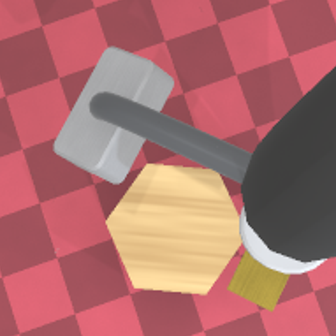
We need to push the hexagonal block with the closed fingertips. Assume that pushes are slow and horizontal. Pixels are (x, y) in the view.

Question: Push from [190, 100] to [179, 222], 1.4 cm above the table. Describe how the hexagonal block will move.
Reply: It slides along with almost no turn.
